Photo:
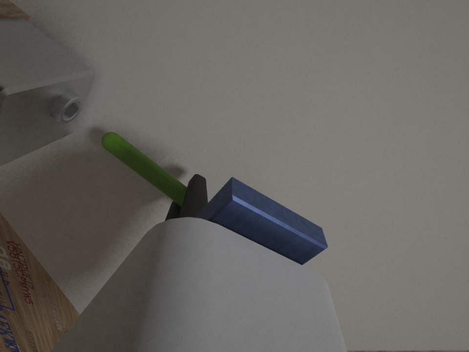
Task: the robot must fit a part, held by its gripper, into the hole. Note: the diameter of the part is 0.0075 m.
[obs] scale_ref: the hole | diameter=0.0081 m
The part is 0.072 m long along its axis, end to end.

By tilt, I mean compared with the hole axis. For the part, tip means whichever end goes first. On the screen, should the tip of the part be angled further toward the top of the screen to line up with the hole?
No
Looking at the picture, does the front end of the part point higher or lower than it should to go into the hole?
higher
